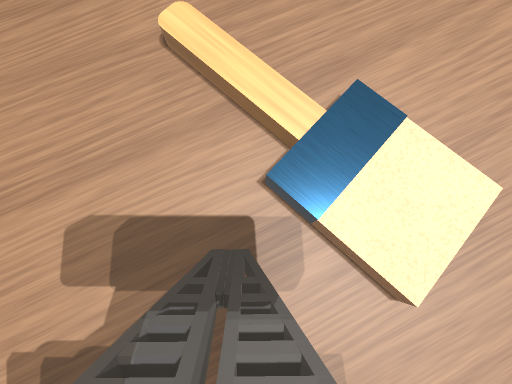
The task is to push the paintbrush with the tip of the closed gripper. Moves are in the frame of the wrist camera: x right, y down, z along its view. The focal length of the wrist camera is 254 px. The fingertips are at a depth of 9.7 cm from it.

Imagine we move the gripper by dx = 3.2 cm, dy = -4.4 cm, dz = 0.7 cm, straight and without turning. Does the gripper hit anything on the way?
Yes

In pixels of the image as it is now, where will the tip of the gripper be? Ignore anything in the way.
(309, 143)

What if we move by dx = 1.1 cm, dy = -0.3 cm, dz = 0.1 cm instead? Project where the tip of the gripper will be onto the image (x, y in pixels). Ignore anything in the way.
(260, 247)
